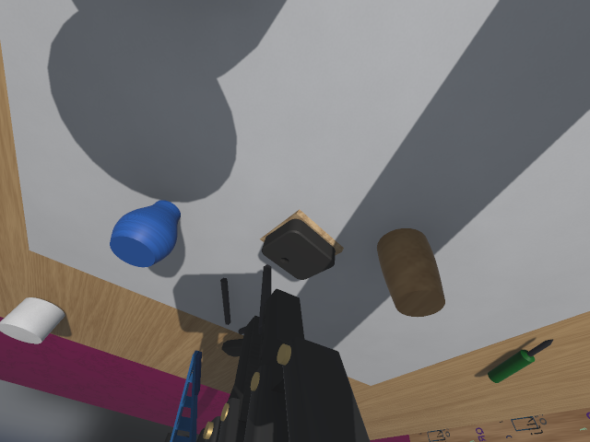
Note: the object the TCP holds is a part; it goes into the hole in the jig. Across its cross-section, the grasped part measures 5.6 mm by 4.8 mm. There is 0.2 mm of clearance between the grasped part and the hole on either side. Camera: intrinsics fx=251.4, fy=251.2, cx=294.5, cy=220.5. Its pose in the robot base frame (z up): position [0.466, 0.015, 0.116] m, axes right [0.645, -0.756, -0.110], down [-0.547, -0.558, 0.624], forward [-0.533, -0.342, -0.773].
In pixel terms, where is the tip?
(267, 268)
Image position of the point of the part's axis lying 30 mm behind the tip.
(266, 290)
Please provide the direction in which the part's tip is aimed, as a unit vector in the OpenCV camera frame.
[-0.09, -0.18, 0.98]
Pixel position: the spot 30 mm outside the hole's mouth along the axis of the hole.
(274, 304)
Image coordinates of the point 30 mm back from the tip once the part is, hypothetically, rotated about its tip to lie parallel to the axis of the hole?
(253, 313)
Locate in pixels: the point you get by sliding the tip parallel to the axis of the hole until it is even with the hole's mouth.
(269, 261)
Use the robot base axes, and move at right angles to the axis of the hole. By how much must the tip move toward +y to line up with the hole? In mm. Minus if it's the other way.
-5.8
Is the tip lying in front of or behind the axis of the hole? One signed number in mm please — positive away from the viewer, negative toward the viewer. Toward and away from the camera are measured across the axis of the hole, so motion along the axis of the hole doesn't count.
4.9
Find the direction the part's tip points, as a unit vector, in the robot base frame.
[-0.48, -0.16, -0.86]
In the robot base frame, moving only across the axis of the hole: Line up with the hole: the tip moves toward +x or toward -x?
+x
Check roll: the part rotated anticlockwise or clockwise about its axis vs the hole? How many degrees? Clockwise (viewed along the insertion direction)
Unclear from this view: somewhere between 2° clockwise and 40° anticlockwise. A closer look or another angle would help.
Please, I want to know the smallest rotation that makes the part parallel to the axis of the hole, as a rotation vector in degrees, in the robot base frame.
[10, -33, 1]
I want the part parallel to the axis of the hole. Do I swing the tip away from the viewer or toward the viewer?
Toward
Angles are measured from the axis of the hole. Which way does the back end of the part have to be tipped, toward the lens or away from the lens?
Away from the lens
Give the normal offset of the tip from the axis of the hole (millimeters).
10.4 mm
